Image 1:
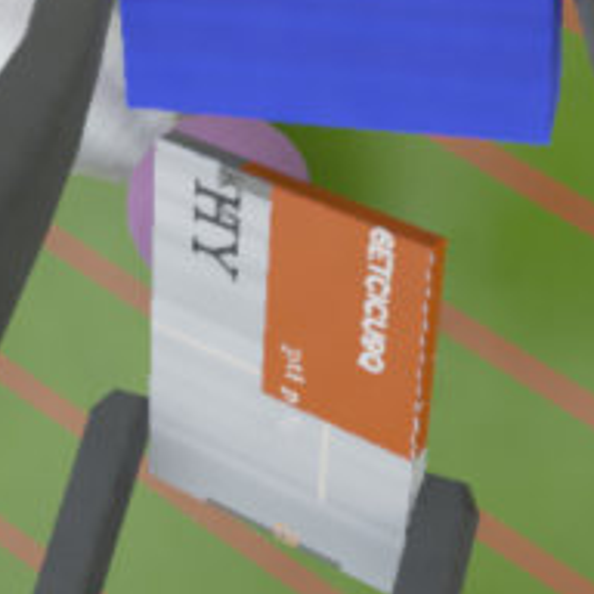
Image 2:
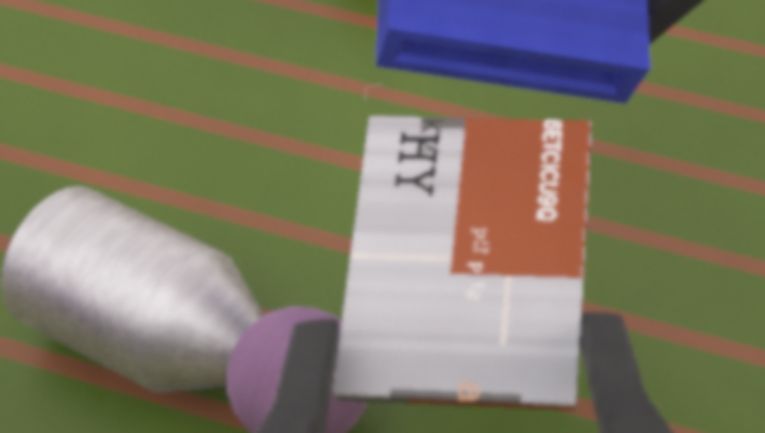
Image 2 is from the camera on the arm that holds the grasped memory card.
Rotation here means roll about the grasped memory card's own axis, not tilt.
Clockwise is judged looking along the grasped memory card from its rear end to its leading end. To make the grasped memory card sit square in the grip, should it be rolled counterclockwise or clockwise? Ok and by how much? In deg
clockwise, 6°
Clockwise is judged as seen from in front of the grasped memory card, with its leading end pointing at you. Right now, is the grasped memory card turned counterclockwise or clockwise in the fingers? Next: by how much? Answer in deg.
clockwise, 6°
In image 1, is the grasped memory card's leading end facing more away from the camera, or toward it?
toward
